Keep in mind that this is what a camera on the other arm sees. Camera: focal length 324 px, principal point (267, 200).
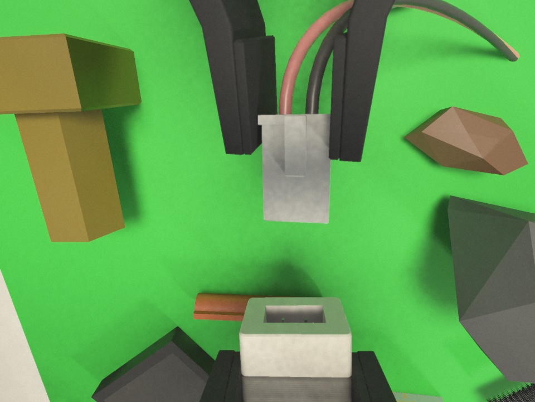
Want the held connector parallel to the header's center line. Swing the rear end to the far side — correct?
yes
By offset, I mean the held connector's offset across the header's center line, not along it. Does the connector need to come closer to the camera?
No.
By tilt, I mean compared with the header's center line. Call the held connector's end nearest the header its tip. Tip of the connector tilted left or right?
Left
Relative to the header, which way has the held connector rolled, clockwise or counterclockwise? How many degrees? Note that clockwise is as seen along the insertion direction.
clockwise, 8°
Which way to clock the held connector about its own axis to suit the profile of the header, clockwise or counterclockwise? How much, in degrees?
counterclockwise, 8°
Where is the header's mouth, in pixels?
(294, 313)
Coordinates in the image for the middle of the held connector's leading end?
(297, 217)
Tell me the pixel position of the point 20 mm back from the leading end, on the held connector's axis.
(298, 132)
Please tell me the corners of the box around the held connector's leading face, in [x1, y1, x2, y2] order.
[263, 211, 329, 224]
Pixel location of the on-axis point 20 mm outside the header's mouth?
(292, 239)
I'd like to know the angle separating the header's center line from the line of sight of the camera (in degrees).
62°
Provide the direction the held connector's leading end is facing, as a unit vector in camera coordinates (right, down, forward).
[0.02, 0.97, 0.24]
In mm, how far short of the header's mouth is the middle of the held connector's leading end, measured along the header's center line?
26.1 mm
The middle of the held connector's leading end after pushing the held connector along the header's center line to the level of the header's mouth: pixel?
(299, 317)
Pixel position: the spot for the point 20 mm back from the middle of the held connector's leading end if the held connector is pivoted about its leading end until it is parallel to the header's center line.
(295, 133)
